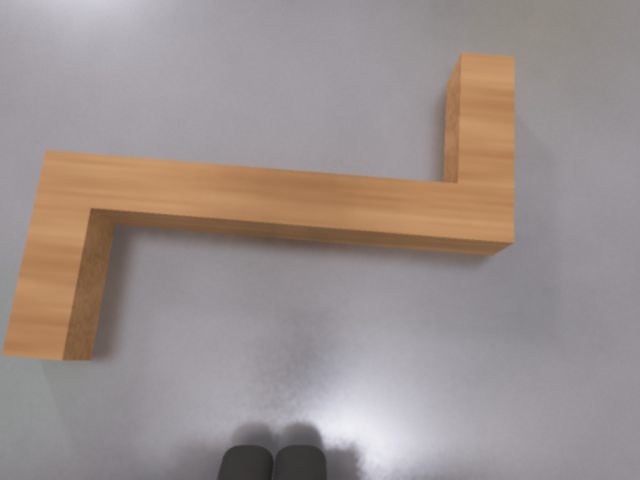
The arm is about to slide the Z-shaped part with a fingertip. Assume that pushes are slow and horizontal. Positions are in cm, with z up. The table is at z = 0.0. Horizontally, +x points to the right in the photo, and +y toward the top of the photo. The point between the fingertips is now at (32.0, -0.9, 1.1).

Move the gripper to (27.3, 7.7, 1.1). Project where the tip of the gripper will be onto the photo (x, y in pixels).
(112, 123)

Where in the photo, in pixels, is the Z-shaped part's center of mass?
(278, 205)

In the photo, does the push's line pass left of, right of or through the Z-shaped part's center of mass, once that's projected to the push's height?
Left of it

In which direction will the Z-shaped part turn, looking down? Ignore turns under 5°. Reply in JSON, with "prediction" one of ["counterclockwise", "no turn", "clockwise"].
{"prediction": "clockwise"}

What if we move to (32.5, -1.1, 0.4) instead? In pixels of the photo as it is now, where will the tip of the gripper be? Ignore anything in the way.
(297, 461)

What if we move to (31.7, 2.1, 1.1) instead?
(267, 328)

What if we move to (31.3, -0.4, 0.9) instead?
(250, 433)
